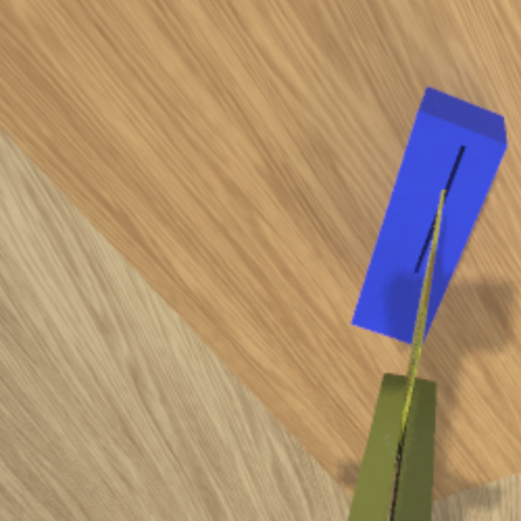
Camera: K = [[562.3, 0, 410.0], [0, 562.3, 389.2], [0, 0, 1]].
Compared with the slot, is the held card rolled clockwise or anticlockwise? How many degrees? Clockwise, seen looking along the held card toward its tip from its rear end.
Anticlockwise, 9°
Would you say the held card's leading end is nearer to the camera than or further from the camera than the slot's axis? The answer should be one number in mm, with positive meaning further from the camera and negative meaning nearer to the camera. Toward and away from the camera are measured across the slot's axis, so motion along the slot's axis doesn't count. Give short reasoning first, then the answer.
Tip at [427, 267], slot at [437, 214]
Gap along the axis ≈ 42.8 mm
Pushed straight in, it lands at [435, 219]
Its miss has a component of 5.4 px further from the camera
Scale that way ≈ 2.44 px/mm
Offset = 5.4 / 2.44 = 2.2 mm
So: 2.2
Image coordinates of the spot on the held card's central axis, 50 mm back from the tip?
[414, 349]
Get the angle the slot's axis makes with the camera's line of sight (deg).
21°
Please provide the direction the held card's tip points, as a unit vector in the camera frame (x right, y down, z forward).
[0.10, -0.62, 0.78]
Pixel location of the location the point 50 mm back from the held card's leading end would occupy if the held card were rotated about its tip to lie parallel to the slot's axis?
[414, 349]
